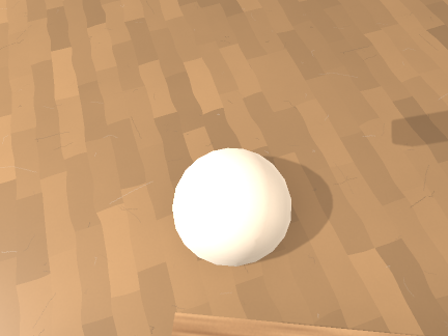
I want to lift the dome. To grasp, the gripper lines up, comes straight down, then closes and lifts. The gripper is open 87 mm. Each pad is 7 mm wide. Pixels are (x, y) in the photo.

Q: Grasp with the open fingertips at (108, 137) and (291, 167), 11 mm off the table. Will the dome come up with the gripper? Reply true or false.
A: false
